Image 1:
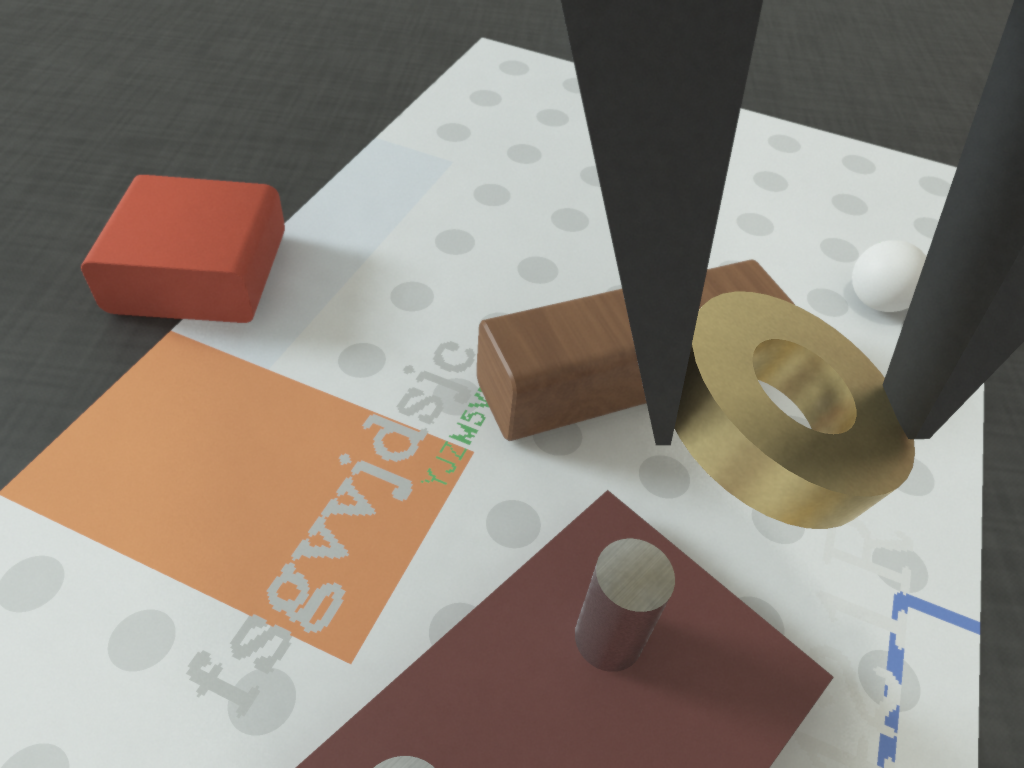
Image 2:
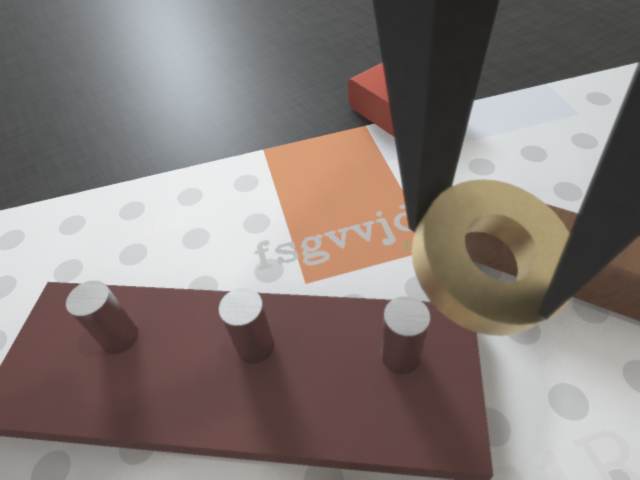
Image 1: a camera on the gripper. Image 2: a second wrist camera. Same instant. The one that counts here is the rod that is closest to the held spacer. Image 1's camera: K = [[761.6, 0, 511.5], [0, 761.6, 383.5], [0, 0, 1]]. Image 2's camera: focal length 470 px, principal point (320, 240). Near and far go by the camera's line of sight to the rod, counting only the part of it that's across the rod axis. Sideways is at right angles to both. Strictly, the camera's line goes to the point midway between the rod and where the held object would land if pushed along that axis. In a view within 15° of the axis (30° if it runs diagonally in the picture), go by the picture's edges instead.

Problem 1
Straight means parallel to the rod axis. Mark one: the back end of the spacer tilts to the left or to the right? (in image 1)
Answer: right

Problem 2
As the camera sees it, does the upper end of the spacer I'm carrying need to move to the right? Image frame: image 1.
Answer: No

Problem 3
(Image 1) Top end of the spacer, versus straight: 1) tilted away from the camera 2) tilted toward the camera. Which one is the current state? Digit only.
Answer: 1

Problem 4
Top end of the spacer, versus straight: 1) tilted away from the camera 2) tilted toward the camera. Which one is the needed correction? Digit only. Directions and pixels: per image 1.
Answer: 2

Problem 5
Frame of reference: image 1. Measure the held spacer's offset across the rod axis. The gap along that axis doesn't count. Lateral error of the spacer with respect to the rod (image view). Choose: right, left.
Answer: Right

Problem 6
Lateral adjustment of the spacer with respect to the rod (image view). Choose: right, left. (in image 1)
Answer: Left

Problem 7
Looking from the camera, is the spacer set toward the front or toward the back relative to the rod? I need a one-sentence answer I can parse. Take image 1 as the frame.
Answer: It is set toward the back.
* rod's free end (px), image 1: (635, 573)
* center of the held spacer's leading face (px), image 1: (766, 421)
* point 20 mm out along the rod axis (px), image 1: (658, 518)
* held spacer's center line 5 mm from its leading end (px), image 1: (785, 402)
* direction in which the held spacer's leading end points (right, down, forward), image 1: [-0.36, 0.61, 0.70]
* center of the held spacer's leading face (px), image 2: (484, 262)
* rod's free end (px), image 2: (406, 315)
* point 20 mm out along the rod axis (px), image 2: (411, 280)
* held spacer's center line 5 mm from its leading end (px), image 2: (492, 254)
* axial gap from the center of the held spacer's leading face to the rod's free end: 35.9 mm
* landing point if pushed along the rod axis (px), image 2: (461, 330)
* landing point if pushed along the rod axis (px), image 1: (707, 533)

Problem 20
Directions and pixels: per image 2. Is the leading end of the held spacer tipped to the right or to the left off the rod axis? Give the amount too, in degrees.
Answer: left, 14.6 degrees

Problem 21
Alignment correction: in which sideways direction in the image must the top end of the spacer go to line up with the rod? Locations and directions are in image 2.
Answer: Left
